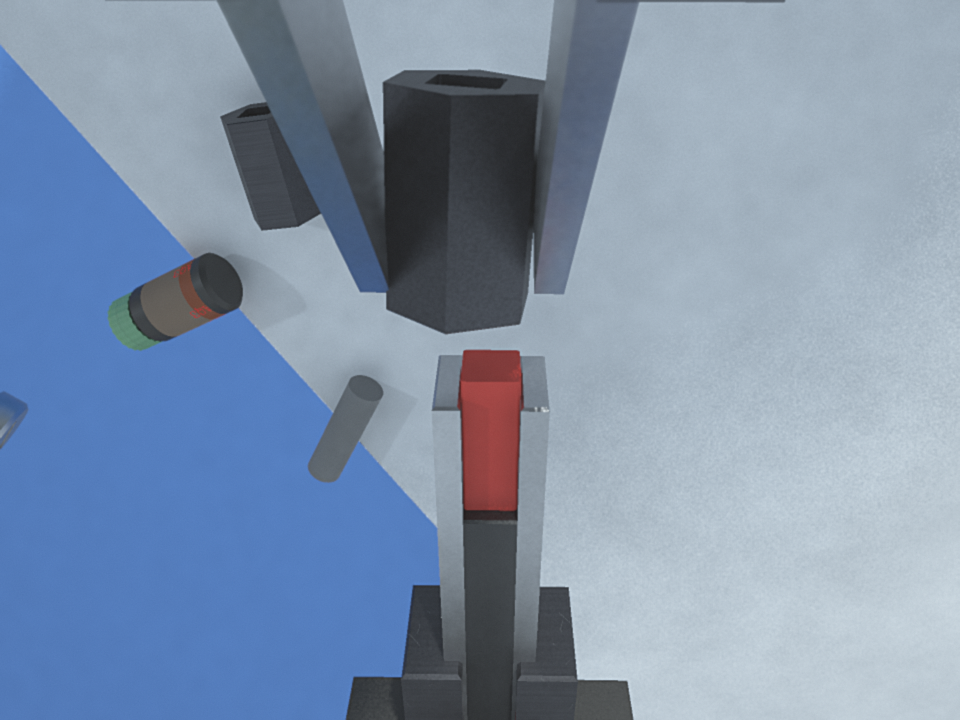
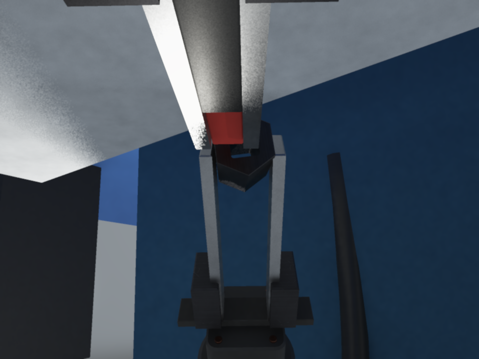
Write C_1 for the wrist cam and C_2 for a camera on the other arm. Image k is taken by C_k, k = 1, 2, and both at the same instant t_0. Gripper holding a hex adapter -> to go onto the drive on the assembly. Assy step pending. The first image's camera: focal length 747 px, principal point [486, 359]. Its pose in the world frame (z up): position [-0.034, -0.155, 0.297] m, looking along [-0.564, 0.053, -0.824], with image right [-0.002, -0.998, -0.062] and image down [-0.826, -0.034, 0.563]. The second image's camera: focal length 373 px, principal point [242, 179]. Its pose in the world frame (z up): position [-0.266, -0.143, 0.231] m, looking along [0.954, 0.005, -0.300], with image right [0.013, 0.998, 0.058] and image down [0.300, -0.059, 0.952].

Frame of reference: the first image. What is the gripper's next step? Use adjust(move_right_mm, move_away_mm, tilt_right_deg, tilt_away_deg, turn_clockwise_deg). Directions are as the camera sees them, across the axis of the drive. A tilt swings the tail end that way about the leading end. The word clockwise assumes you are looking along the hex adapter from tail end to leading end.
adjust(6.5, -0.3, -3, -4, -8)
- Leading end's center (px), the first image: [459, 302]
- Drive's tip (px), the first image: [491, 365]
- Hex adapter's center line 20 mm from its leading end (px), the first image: [463, 207]
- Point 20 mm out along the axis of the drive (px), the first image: [491, 282]
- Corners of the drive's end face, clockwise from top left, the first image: [463, 349], [520, 350], [521, 382], [460, 381]
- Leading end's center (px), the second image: [243, 142]
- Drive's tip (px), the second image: [227, 129]
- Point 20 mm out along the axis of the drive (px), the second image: [229, 146]
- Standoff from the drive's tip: 15 mm
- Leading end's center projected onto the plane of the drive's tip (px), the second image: [243, 129]
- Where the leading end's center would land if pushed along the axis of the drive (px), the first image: [461, 364]

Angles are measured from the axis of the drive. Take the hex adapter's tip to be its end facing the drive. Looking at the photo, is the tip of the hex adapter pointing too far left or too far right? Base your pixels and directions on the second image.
It's pointing too far right.

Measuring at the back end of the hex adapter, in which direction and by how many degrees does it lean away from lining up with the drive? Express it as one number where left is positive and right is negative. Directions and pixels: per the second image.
+3°
